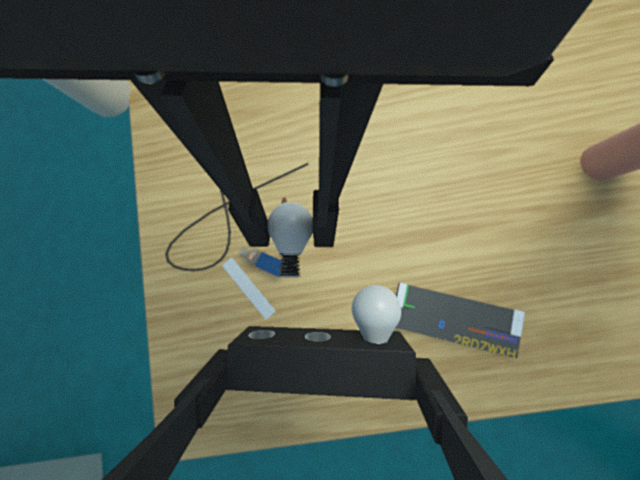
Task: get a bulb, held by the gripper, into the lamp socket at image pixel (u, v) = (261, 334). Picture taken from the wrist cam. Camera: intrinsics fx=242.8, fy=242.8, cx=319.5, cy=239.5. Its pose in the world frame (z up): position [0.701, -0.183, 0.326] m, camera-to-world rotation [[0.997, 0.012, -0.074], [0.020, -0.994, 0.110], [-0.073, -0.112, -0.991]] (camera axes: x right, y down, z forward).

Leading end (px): x=289, y=276
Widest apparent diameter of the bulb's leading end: 22 px
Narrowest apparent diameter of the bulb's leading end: 2 px
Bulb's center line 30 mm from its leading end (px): x=291, y=219
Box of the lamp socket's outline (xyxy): [248, 329, 274, 339]
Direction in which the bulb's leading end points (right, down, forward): [-0.02, 1.00, -0.06]

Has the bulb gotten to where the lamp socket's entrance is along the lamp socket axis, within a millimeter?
No
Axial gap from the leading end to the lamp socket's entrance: 30.0 mm
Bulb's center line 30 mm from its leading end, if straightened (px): x=290, y=218
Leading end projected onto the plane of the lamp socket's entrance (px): x=288, y=335

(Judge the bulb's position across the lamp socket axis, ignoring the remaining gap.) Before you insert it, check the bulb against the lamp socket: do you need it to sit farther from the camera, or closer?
Farther

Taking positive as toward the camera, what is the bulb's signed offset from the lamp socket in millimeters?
+3.2 mm

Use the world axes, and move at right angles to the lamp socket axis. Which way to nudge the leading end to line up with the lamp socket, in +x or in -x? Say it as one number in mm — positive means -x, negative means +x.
14.0

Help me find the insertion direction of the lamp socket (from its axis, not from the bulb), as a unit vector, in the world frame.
[0.00, -1.00, -0.09]

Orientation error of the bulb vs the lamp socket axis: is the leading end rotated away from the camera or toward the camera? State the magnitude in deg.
Toward, 2°

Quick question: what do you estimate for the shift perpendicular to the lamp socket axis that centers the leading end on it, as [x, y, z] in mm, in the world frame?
[-14.0, 0.0, 0.3]
